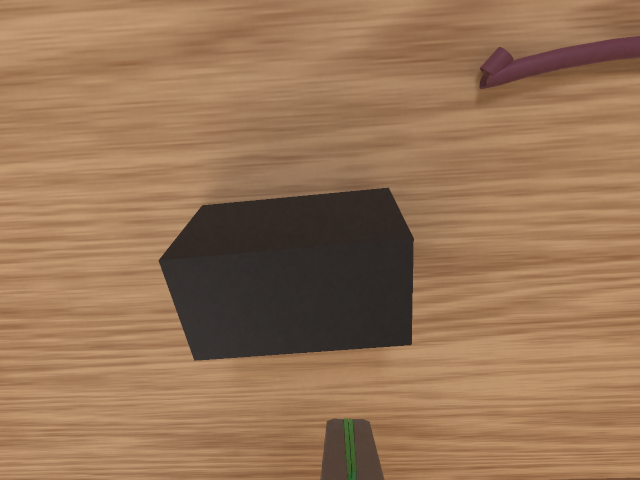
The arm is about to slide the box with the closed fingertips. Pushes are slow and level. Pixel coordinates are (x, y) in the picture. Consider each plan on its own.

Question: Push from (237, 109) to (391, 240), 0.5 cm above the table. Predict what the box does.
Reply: It slides, and turns clockwise by about 30° (seen from above).

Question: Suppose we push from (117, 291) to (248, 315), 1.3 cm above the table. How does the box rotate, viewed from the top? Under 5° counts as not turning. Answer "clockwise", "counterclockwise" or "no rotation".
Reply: counterclockwise

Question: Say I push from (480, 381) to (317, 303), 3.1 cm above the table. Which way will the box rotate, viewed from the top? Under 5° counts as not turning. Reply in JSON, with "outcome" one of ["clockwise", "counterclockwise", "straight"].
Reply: {"outcome": "counterclockwise"}

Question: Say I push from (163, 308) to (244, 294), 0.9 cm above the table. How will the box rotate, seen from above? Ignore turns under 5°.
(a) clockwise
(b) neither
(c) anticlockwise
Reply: c

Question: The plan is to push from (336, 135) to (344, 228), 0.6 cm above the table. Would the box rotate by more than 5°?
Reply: Yes

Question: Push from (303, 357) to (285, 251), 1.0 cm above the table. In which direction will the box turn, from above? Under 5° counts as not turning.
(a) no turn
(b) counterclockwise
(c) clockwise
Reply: c

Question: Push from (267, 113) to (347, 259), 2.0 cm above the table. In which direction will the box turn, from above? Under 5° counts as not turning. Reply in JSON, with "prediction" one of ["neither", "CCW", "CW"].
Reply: {"prediction": "CW"}

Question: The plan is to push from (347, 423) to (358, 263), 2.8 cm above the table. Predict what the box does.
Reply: It slides, and turns counterclockwise by about 35° (seen from above).

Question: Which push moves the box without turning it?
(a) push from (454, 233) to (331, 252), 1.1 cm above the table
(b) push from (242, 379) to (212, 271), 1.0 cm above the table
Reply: (a)
